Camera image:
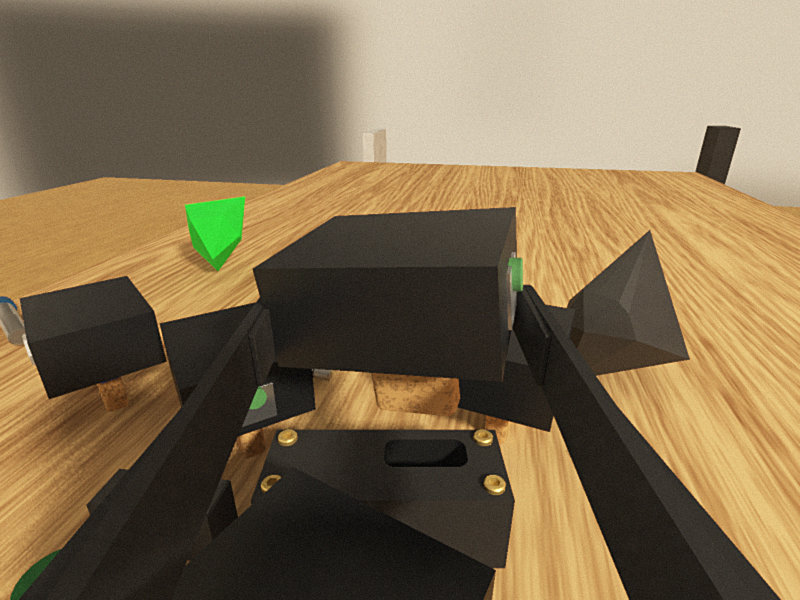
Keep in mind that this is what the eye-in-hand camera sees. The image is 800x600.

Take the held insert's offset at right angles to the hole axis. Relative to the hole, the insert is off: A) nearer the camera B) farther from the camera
A
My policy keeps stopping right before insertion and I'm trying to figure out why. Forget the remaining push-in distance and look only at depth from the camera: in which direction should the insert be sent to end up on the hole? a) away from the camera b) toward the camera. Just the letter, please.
a
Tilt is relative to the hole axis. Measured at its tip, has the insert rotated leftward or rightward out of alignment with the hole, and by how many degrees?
Rightward, 7°
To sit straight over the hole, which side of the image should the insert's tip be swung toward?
Left
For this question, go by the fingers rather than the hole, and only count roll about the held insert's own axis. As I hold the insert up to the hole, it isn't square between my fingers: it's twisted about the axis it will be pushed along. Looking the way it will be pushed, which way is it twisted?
Clockwise
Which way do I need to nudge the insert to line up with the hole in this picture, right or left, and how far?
Right, 2.8 mm
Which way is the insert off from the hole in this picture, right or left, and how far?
Left, 2.8 mm
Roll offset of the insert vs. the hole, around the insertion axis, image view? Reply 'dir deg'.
cw 17
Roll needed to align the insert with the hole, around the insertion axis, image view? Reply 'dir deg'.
ccw 17
